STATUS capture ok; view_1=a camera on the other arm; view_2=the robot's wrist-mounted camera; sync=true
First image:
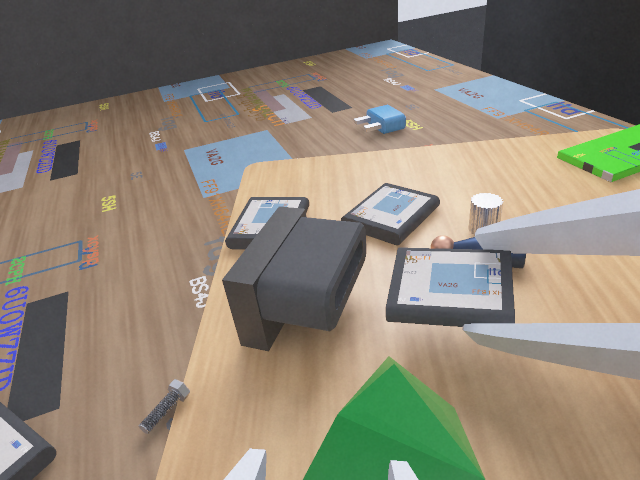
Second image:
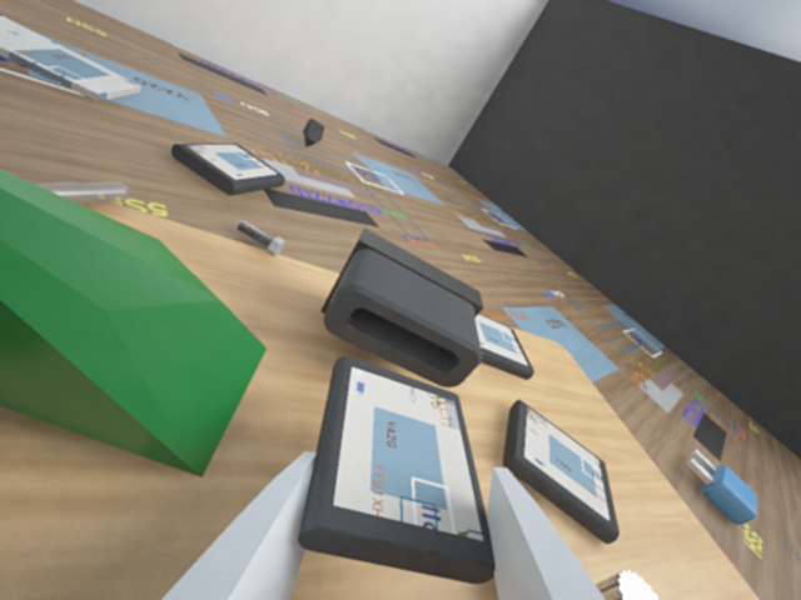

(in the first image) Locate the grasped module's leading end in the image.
(392, 282)
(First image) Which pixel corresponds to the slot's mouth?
(350, 272)
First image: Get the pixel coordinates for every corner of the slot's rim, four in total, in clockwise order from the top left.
(362, 237), (363, 253), (336, 313), (334, 295)
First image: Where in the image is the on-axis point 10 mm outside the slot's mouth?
(369, 275)
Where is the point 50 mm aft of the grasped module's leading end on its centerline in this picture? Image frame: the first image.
(502, 287)
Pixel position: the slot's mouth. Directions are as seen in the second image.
(405, 341)
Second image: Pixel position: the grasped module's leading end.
(398, 384)
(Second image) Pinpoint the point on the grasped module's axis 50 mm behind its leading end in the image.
(403, 538)
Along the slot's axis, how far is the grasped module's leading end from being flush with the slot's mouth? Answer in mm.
21.5 mm
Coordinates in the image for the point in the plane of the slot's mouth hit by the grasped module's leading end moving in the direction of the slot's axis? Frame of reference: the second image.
(402, 346)
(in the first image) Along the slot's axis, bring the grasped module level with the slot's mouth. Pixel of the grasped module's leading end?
(350, 276)
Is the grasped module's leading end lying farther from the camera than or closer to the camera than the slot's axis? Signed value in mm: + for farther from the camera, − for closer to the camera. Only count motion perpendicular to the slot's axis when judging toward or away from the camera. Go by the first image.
+1.6
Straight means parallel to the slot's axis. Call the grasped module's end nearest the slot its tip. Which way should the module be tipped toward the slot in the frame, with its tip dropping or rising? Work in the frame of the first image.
rising
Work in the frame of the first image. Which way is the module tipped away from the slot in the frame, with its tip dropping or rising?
dropping
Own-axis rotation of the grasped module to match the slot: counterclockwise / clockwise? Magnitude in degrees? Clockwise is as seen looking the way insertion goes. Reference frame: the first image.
clockwise, 4.2 degrees
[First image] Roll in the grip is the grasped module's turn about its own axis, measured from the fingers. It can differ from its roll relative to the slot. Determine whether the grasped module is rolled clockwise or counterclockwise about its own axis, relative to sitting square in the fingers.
clockwise
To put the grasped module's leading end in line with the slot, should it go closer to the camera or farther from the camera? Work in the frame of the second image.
closer
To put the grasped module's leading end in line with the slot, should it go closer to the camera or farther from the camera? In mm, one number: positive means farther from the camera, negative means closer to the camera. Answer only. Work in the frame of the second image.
-2.2
